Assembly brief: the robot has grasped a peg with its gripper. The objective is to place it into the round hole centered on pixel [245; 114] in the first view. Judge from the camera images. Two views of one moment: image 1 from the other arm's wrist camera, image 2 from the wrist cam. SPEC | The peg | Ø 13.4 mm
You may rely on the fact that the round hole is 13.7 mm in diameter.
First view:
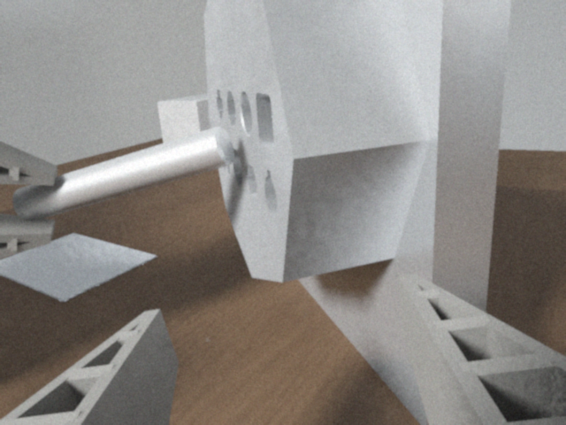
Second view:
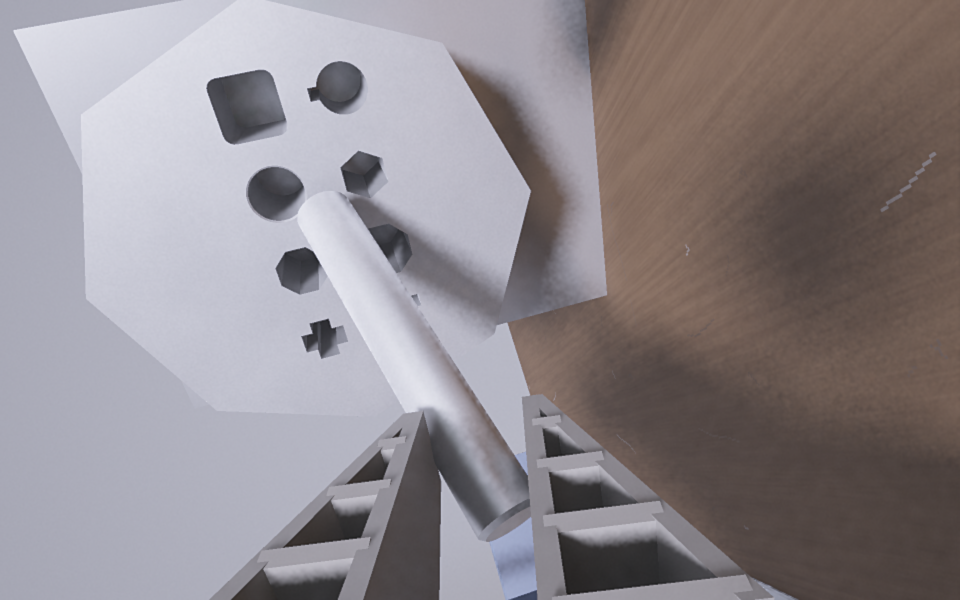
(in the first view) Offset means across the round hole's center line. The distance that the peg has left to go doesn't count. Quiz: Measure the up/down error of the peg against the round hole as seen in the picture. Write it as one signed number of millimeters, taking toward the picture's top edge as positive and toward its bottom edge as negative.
-9.2 mm
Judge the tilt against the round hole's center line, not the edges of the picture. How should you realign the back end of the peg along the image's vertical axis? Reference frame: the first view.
Tilt it up
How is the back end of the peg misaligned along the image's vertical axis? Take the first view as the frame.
Tilted down
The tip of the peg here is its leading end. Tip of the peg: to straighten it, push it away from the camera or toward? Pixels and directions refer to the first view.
Away
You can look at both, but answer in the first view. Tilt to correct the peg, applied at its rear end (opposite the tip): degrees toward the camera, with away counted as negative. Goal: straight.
32°
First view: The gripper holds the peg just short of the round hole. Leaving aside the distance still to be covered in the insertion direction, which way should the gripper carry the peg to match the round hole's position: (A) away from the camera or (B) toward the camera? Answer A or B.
B
